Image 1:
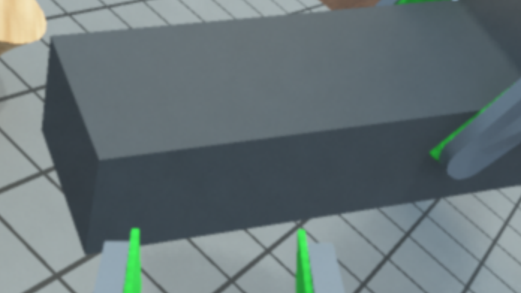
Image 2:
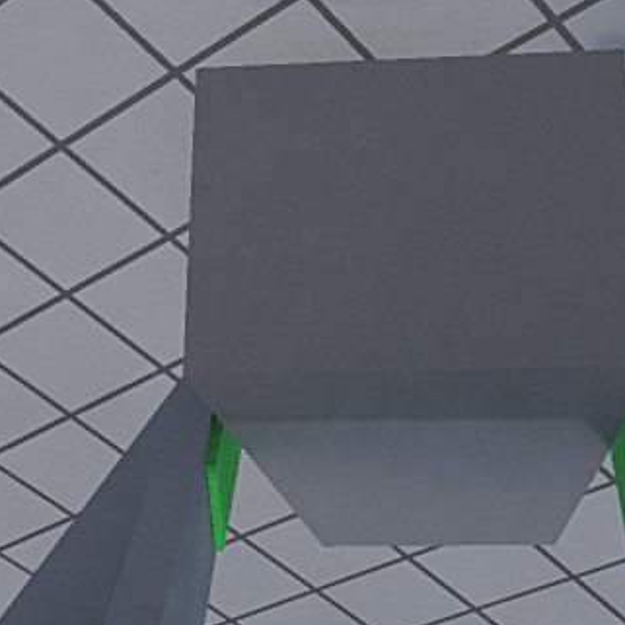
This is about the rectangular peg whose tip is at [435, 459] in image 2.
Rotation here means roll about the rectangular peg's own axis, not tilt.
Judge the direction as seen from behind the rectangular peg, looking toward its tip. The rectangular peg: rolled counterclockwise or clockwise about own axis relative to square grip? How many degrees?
counterclockwise, 2 deg

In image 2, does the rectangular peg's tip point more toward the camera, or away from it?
away

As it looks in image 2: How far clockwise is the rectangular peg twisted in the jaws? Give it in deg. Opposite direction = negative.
-2
